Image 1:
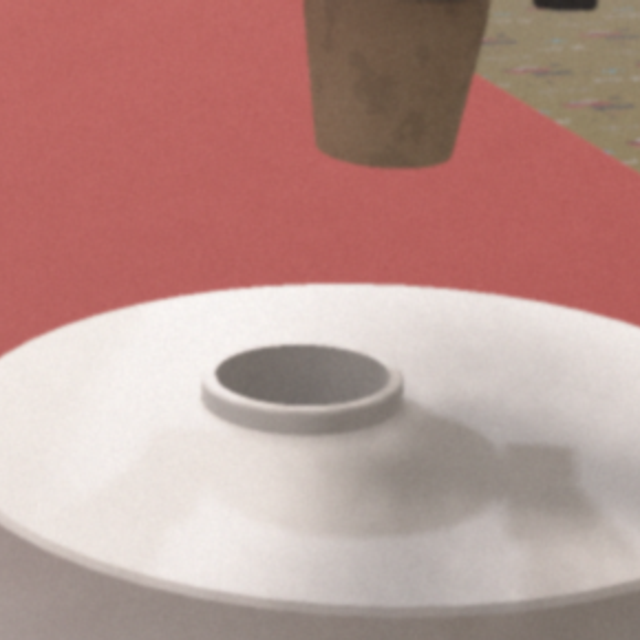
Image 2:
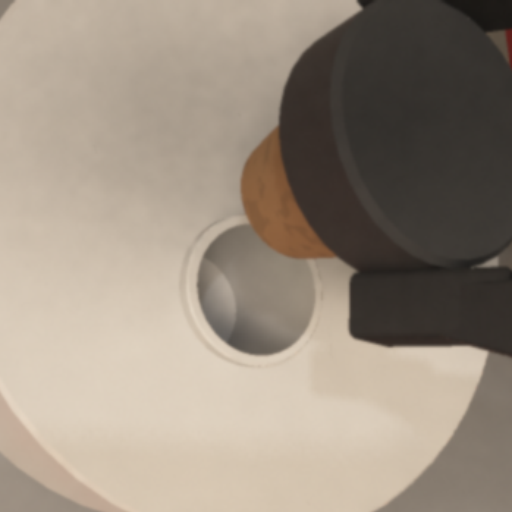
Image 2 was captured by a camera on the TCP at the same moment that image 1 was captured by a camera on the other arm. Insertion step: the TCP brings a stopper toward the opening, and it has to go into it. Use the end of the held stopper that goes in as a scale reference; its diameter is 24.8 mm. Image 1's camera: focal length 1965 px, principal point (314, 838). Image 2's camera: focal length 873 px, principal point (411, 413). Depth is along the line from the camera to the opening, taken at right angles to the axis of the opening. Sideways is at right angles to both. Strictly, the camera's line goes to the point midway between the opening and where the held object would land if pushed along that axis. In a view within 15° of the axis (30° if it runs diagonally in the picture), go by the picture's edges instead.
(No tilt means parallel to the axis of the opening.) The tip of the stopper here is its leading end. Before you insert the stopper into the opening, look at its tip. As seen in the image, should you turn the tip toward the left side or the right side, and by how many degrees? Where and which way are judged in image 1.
The right side, 3 degrees
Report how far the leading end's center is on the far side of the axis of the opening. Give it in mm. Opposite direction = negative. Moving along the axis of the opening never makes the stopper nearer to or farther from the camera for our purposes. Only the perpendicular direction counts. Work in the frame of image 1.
+9.0
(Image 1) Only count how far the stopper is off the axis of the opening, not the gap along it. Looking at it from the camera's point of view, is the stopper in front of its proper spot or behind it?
behind
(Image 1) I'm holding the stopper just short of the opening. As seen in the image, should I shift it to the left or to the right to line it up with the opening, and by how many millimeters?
To the left, 10.6 mm
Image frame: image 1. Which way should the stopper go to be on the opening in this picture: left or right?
left
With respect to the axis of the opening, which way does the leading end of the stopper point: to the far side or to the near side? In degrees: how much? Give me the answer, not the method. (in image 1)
far side, 2°
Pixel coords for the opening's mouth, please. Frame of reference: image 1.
(302, 374)
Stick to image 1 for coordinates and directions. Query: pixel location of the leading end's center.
(383, 147)
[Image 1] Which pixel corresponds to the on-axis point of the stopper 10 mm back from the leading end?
(390, 73)
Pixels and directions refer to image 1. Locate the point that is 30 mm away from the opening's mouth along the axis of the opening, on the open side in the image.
(306, 160)
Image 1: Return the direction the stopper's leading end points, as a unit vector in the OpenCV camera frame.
[-0.07, 0.81, 0.58]
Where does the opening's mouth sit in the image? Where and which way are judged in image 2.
(258, 290)
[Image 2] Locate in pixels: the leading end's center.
(294, 198)
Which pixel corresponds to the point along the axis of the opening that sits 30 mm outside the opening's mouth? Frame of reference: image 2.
(345, 269)
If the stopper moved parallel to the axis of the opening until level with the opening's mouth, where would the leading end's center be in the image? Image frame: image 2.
(213, 229)
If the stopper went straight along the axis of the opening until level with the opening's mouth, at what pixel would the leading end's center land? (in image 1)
(375, 354)
